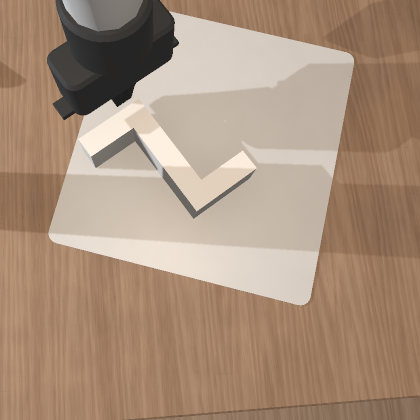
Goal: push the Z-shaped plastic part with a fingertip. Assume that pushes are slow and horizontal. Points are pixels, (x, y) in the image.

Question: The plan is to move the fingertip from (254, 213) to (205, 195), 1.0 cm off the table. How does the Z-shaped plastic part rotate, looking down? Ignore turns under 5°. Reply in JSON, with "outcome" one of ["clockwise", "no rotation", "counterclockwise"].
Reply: {"outcome": "no rotation"}
